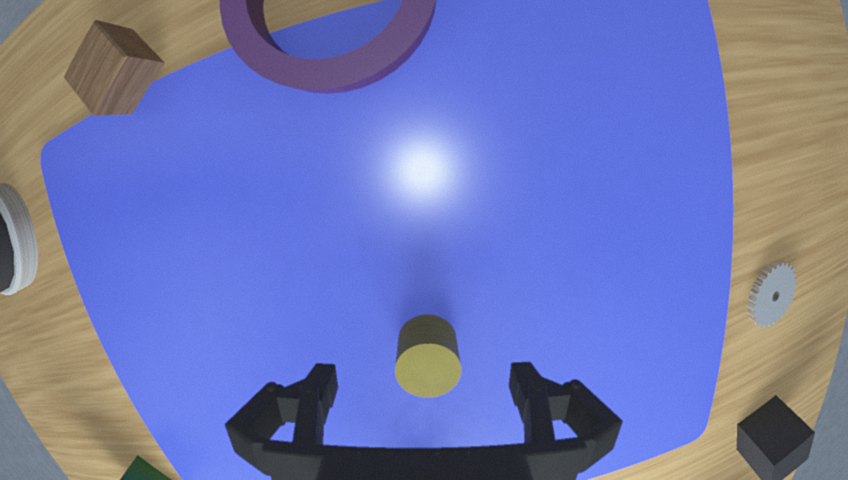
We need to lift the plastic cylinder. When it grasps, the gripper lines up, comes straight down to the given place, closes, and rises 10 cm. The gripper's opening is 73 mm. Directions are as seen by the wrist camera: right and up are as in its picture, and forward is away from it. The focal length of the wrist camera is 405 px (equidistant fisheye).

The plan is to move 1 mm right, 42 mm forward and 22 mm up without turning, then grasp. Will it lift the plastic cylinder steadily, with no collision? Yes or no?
No

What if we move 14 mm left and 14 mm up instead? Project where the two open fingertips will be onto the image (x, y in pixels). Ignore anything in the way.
(303, 342) and (478, 343)

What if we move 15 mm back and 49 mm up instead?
(324, 263) and (521, 261)
